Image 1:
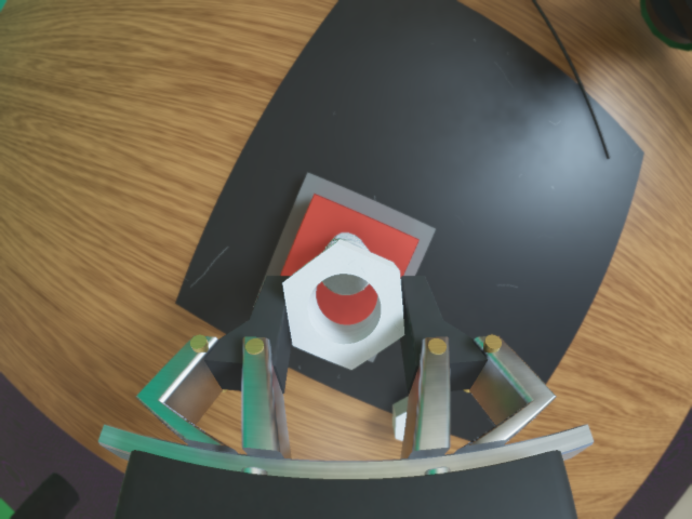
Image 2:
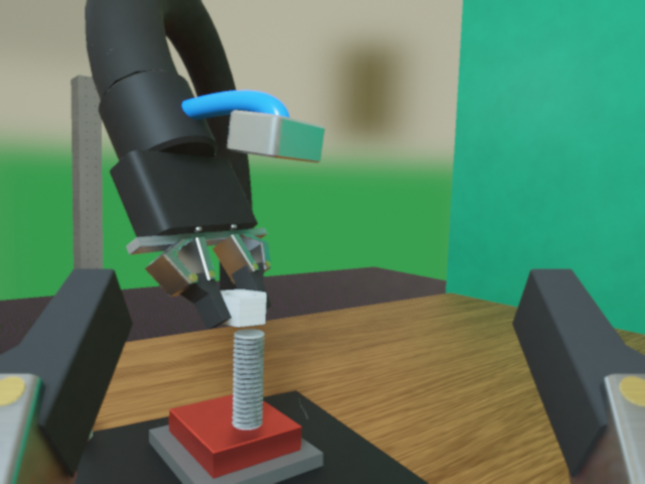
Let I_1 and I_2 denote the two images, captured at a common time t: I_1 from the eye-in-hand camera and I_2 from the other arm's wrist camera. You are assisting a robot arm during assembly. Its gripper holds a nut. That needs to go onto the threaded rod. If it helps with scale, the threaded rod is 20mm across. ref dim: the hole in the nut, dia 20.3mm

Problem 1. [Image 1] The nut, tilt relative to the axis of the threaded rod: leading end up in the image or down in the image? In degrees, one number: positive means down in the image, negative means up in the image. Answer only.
0.0
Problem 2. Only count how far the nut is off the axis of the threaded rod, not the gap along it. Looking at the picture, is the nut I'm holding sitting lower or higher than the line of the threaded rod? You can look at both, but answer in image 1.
lower
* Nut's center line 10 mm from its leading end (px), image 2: [240, 305]
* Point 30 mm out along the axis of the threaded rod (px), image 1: [346, 286]
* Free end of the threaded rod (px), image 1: [346, 268]
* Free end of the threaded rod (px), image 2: [249, 332]
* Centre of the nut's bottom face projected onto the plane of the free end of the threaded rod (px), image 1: [346, 290]
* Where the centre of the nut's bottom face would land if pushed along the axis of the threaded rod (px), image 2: [239, 330]
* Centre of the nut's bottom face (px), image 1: [346, 295]
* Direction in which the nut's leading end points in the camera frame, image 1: [0.04, -0.12, 0.99]
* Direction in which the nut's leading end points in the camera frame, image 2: [-0.05, 1.00, 0.07]
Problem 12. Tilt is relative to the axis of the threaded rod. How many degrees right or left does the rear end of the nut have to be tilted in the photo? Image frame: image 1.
2.2° right.
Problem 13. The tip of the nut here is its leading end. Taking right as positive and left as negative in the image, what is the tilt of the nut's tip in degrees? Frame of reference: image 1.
2.2°
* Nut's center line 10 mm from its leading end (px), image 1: [345, 303]
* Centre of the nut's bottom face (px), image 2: [239, 320]
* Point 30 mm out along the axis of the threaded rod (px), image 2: [250, 286]
